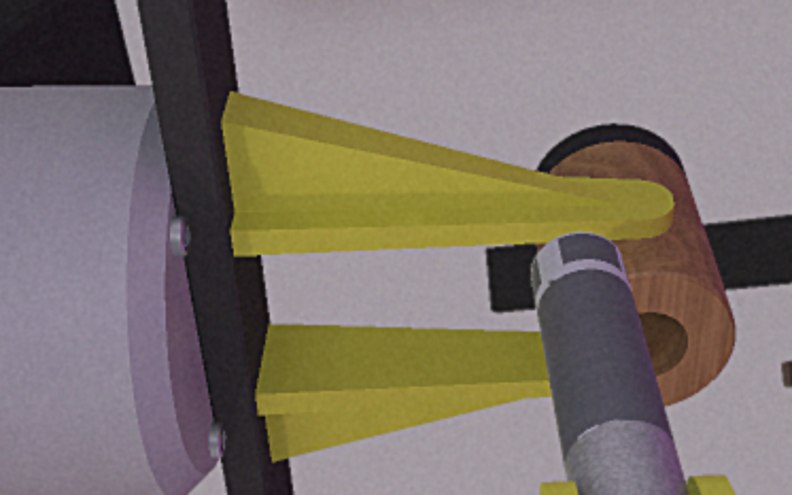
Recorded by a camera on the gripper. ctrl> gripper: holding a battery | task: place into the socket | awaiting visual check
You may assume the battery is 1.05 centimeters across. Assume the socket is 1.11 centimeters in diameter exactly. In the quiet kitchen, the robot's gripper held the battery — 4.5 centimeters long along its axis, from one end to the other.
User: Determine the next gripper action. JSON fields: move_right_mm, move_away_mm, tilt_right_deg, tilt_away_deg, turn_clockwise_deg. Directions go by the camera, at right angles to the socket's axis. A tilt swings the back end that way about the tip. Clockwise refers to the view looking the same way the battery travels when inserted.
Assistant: {"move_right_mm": 5.9, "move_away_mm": 21.0, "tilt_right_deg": -1, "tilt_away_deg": 2, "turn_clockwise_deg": 0}
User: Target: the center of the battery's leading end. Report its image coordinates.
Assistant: (576, 269)
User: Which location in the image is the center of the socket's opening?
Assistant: (645, 346)
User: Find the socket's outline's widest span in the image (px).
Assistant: 87 px
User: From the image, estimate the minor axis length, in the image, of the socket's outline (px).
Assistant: 65 px
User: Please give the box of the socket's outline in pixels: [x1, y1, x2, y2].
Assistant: [601, 312, 688, 378]
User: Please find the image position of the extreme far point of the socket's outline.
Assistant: (651, 377)
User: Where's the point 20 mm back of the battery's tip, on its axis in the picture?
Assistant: (603, 384)
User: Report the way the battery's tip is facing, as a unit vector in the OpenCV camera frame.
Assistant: [-0.06, -0.59, 0.81]
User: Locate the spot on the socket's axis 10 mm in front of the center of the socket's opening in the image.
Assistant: (657, 399)
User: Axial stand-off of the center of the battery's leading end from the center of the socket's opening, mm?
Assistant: 8.5 mm
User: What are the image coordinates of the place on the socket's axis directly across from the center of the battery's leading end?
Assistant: (655, 391)
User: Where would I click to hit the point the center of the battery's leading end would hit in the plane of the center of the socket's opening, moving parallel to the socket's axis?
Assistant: (568, 225)
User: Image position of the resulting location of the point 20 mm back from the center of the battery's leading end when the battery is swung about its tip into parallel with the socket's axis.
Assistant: (599, 389)
